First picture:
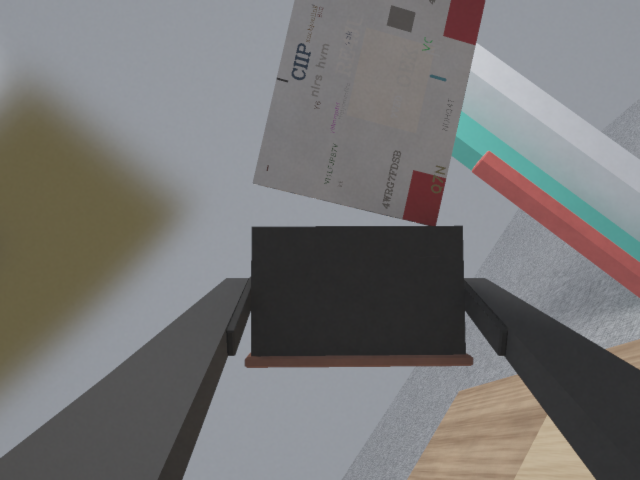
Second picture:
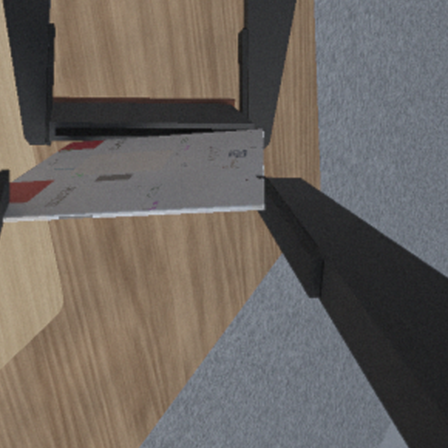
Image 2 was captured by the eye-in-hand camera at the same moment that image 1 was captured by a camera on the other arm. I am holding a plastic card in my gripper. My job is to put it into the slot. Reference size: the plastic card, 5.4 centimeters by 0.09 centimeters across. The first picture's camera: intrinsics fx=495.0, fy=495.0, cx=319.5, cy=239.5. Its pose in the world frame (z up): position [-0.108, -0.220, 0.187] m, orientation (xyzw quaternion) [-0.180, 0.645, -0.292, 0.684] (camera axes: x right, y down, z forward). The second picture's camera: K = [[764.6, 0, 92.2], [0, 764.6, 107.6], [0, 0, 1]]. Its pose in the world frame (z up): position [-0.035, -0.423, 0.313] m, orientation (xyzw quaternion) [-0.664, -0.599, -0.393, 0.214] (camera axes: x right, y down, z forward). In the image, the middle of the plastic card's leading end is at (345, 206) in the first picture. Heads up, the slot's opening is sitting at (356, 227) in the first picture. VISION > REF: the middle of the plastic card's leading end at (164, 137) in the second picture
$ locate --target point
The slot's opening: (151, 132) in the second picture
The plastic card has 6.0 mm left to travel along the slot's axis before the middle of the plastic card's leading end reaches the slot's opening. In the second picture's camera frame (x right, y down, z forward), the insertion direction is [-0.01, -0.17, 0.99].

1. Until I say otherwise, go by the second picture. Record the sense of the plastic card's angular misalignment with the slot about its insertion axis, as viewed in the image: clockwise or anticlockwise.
anticlockwise
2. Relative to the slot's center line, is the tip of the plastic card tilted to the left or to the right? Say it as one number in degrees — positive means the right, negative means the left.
12.9
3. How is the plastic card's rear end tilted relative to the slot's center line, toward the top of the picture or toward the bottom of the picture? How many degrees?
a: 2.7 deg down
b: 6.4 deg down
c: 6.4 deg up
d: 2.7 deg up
d
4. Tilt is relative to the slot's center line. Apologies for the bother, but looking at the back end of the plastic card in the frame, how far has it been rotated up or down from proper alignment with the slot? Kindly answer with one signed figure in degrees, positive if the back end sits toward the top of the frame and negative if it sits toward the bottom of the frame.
+2.7°
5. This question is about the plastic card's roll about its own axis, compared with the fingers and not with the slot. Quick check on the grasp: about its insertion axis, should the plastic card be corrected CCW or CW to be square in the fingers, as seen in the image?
CW
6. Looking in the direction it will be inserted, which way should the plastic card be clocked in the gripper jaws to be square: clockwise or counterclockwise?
Clockwise
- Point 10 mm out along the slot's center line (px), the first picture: (356, 191)
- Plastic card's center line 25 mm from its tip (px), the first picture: (365, 120)
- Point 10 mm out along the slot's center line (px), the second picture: (155, 139)
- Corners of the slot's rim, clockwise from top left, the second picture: (54, 127), (248, 128), (248, 137), (54, 136)
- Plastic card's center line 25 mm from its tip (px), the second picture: (151, 152)
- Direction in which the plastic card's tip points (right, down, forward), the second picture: [0.21, -0.12, 0.97]
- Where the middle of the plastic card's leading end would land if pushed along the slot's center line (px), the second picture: (162, 133)
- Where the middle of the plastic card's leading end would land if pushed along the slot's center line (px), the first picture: (346, 227)
